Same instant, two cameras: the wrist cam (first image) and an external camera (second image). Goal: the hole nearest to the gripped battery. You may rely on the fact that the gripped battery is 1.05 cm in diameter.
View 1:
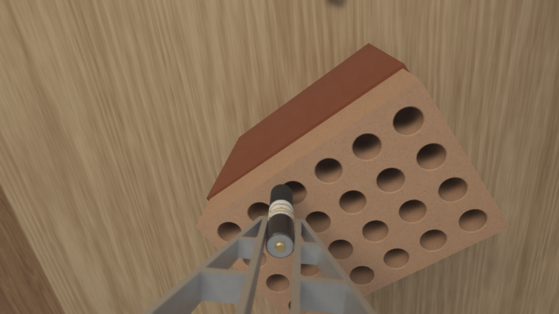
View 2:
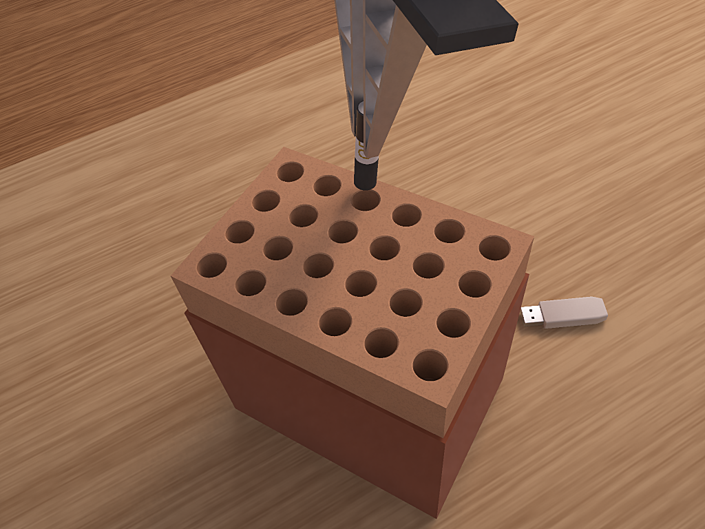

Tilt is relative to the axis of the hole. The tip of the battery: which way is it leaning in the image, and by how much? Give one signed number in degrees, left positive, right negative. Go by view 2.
6°
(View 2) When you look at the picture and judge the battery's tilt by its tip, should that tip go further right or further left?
The tip should go further right.
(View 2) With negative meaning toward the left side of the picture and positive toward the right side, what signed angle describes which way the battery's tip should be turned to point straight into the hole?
+6°
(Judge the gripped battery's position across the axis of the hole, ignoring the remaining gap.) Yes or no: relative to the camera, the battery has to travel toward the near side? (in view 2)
Yes
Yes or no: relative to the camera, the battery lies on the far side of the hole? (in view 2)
Yes
